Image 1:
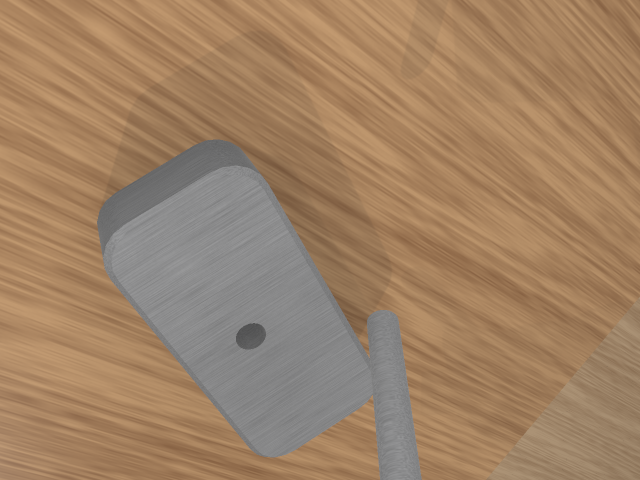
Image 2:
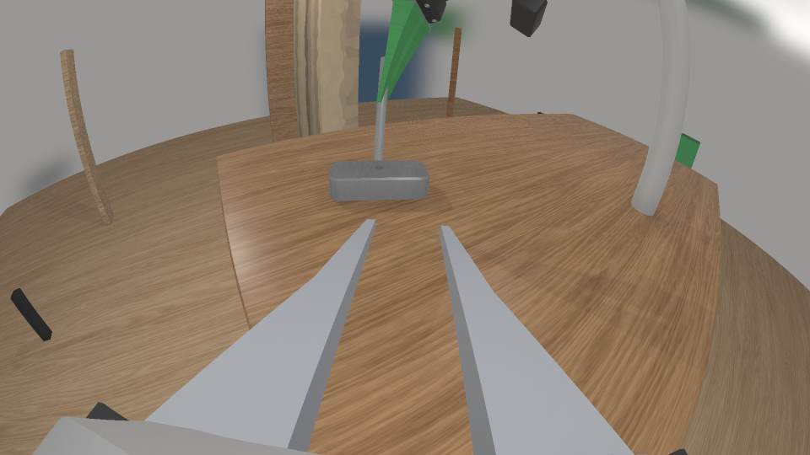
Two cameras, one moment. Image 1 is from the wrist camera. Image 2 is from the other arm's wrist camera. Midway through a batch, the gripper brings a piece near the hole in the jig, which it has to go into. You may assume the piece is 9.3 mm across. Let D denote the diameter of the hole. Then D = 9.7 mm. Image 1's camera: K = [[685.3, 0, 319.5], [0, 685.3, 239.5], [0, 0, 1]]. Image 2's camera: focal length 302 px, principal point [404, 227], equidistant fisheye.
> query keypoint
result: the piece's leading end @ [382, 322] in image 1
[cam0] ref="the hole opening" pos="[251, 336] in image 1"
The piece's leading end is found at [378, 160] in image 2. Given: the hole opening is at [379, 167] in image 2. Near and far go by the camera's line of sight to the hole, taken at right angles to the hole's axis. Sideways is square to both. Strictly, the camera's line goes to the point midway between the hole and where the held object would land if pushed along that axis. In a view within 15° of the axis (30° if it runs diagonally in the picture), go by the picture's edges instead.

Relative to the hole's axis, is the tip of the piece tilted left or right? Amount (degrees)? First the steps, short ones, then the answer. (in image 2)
Tip at [378, 160]
50 mm back along its center line: [381, 109]
If it were straight, that would be at [379, 109]
The difference has a component of 2.1 px right
At about 1.07 px/mm, that's 2.1 / 1.07 = 2.0 mm
Its rear end leans asin(2.0 / 50) = 2° that way, so its tip points left
Answer: Left, 2°

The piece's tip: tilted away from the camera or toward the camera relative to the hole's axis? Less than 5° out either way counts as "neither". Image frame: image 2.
Toward

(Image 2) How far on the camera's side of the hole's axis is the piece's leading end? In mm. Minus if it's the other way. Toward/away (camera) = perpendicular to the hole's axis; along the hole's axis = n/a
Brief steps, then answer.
Image 2: tip at [378, 160], hole at [379, 167]
Image 1: tip at [382, 322], hole at [251, 336]
Let g be the gap along the axis, d the offset away from image 2's camera, and s the offset to the right in image 2
s ≈ -1.4 mm
In image 2 it looks 7.1 mm out along the axis: 0.92 g + 0.39 d = 7.1
In image 1 it looks 36.1 mm across the axis (right is positive): -1.0 d - 0.07 s = 36.1
Solving: g = 23.0 mm, d = -36.0 mm
Answer: 36.0
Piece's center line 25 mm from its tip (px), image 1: [389, 384]
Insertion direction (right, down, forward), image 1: [-0.34, -0.43, 0.83]
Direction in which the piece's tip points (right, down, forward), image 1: [0.00, -0.55, 0.84]
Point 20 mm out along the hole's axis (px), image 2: [379, 150]
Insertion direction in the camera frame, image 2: [-0.06, 0.82, 0.56]
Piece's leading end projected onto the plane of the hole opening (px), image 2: [377, 181]
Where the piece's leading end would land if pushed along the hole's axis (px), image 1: [352, 283]
